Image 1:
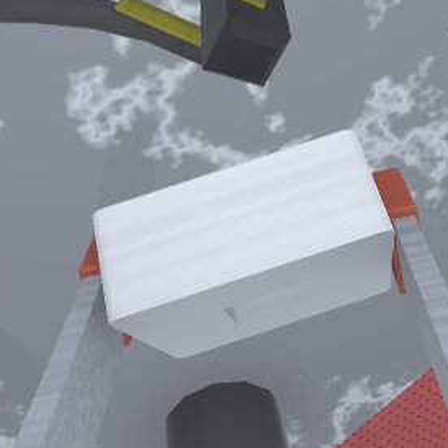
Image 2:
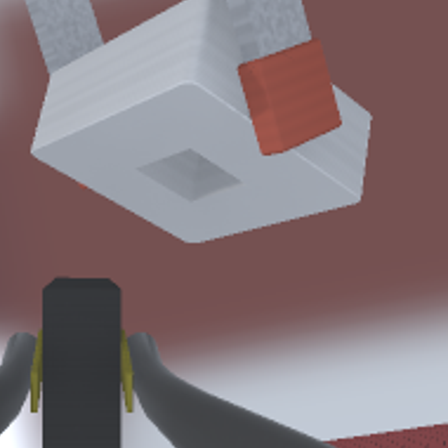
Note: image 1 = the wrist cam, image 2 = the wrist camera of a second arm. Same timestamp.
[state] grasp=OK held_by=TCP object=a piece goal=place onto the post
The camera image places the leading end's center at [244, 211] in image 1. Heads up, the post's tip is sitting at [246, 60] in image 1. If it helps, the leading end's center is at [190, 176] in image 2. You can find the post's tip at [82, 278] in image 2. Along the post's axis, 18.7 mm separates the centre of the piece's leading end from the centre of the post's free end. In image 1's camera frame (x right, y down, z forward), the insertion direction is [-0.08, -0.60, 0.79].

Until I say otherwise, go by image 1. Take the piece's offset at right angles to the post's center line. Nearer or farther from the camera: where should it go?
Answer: nearer
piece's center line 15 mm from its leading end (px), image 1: [267, 291]

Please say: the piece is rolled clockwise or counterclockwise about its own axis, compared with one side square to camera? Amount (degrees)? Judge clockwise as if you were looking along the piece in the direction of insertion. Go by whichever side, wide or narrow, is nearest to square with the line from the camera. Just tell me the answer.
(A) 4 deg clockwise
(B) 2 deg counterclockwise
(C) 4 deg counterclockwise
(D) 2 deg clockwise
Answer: C

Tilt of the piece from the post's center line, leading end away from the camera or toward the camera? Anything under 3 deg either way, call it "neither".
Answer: toward

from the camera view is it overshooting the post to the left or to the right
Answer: to the left
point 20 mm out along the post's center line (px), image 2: [82, 163]
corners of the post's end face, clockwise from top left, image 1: [234, 35], [278, 49], [259, 83], [215, 71]
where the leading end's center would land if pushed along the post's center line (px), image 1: [238, 139]

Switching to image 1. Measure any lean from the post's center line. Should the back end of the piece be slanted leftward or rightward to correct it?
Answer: It should be slanted leftward.

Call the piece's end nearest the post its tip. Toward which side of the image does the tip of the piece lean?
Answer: Left
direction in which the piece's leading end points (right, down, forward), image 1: [-0.27, -0.80, 0.53]
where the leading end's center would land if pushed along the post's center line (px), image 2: [190, 280]
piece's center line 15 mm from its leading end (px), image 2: [204, 106]

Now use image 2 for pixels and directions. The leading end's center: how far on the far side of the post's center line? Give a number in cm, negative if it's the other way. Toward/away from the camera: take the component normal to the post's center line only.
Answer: 0.77

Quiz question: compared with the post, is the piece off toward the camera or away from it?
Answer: Away from it
